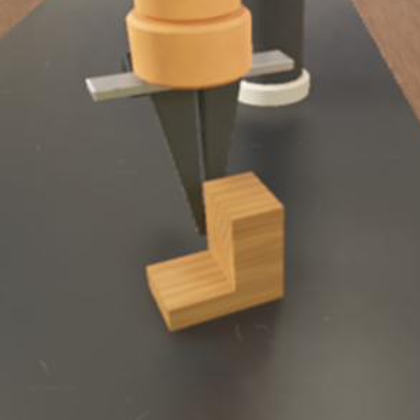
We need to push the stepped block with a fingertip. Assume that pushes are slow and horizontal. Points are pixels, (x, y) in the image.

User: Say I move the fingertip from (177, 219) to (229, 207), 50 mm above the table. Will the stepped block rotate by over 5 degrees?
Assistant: Yes
